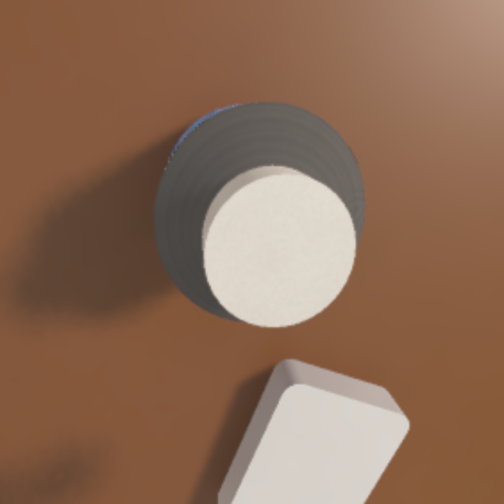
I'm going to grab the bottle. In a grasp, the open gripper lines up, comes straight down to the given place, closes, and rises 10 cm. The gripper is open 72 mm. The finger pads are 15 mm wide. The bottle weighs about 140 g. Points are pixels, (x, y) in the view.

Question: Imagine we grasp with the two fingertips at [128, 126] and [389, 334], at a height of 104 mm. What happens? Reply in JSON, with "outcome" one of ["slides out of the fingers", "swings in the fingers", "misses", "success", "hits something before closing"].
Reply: {"outcome": "success"}
